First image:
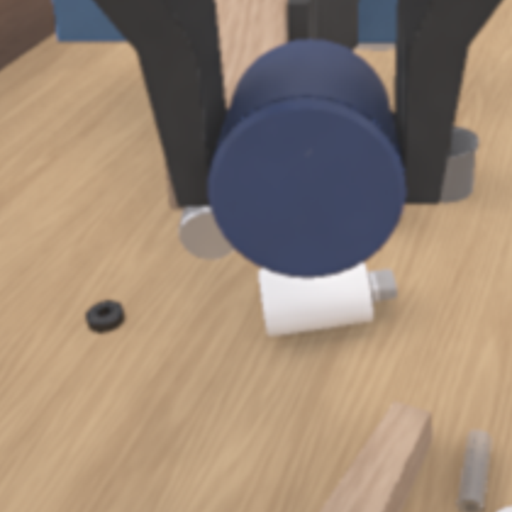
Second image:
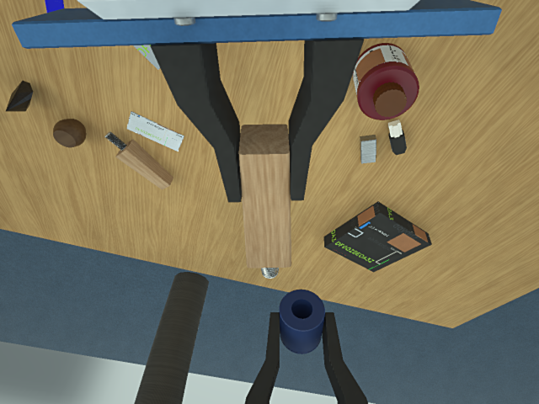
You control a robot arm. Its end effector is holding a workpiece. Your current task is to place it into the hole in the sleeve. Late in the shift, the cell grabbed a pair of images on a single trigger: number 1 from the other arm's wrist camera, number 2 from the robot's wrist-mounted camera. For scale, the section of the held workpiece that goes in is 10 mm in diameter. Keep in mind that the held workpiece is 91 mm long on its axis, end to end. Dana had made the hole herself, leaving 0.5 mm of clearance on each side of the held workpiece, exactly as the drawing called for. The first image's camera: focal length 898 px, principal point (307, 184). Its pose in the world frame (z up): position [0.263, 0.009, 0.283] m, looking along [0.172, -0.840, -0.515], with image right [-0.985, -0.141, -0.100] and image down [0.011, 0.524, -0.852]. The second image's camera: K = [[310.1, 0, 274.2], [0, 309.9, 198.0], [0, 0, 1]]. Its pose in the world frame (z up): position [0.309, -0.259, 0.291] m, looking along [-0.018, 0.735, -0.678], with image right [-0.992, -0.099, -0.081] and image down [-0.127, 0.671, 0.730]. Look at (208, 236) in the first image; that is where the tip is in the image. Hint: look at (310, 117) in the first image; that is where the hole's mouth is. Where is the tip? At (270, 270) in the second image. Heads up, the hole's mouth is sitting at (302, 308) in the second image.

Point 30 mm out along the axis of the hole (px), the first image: (313, 57)
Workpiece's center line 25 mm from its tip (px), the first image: (225, 156)
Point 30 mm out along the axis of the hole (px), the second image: (304, 273)
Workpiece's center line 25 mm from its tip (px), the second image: (268, 246)
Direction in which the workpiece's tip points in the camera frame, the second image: [0.01, 0.66, 0.75]
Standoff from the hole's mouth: 3.4 mm
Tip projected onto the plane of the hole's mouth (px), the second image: (270, 274)
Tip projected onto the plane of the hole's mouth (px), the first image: (205, 247)
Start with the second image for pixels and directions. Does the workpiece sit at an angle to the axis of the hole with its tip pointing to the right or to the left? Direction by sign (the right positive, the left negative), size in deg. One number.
-1
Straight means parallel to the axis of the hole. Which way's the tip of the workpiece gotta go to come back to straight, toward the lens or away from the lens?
Toward
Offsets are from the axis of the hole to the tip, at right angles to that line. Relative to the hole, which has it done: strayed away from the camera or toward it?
away
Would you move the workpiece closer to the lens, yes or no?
Yes
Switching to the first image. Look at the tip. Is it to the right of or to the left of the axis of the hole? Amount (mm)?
12.2 mm left
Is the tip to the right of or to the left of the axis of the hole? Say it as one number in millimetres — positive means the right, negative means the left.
-12.2
